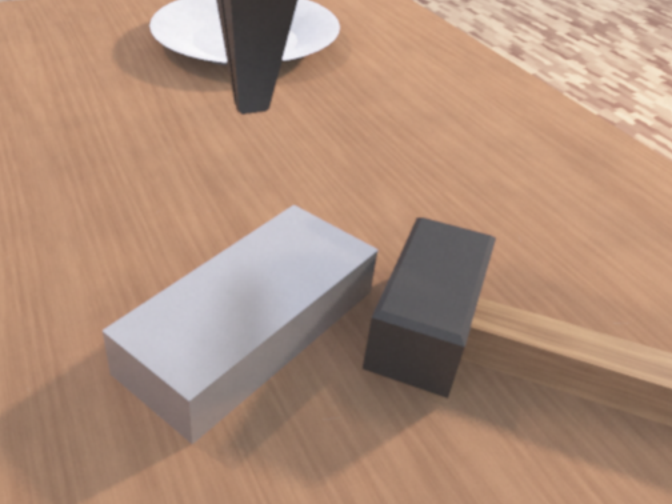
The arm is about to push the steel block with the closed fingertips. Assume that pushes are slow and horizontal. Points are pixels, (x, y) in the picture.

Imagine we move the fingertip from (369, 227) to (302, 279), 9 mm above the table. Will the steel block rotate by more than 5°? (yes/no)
no
